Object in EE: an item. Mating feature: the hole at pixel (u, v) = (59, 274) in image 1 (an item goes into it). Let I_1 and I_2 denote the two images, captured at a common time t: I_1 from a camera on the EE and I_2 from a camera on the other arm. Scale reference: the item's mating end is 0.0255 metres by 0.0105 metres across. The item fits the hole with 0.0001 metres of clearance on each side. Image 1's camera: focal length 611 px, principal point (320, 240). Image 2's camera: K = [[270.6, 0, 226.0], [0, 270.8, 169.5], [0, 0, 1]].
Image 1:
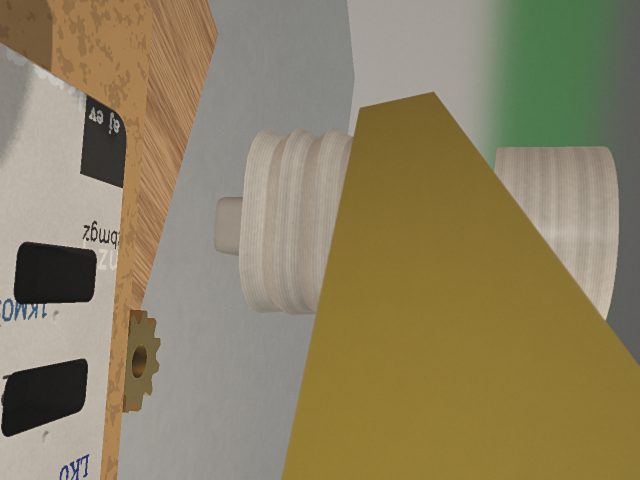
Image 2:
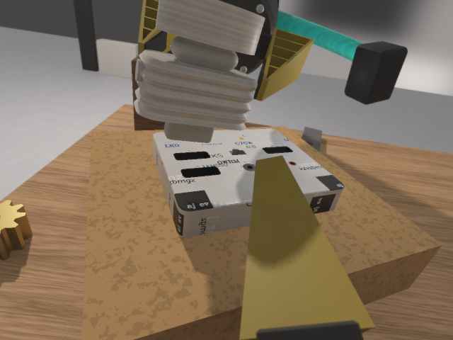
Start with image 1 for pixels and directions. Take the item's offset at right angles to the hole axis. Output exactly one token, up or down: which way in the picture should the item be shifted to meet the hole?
down
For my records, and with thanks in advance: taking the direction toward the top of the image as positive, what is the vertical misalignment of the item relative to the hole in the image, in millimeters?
+10 mm
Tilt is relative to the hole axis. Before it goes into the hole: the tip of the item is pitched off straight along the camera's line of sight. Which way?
Away from the lens
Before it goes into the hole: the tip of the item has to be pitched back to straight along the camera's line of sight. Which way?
Toward the lens
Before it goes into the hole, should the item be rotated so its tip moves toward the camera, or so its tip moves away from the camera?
It should be rotated so its tip moves toward the camera.
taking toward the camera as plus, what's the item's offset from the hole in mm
-14 mm
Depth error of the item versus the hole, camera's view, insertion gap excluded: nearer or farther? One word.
farther
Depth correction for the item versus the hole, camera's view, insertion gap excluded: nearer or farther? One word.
nearer
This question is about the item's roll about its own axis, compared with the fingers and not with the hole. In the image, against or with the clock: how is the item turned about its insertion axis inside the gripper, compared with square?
against the clock
